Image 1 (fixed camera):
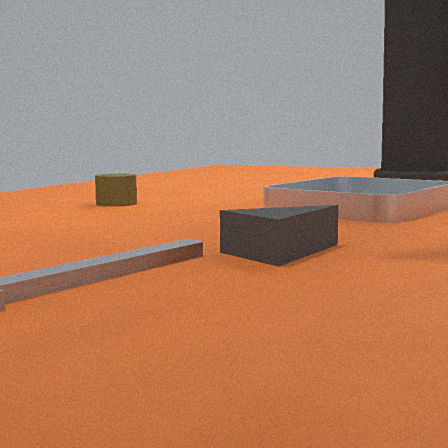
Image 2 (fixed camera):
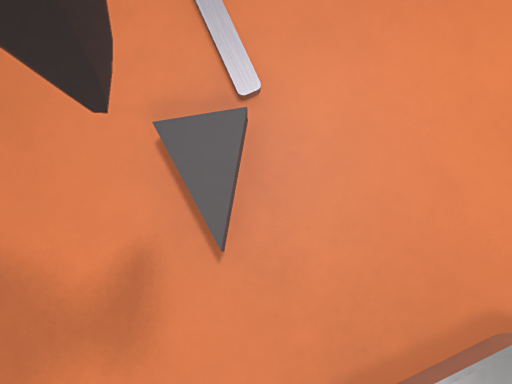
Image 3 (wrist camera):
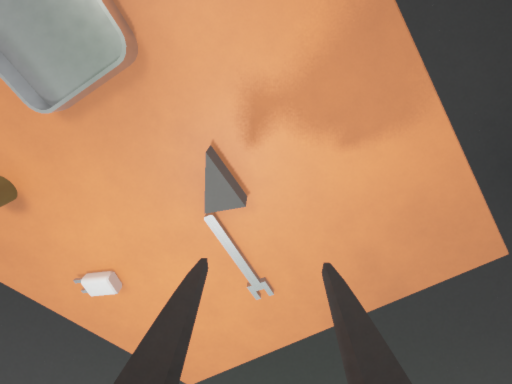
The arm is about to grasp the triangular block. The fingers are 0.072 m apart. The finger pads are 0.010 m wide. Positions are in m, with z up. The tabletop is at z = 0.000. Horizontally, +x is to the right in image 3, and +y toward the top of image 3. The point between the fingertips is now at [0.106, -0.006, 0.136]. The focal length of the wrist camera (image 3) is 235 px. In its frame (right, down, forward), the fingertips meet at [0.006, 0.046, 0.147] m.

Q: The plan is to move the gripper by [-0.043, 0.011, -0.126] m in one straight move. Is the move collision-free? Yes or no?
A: Yes

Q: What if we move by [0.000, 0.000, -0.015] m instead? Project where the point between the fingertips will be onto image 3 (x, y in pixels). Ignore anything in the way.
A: [264, 248]

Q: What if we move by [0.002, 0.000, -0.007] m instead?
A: [267, 257]

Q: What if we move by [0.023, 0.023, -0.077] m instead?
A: [292, 180]

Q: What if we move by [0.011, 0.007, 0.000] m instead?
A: [283, 257]
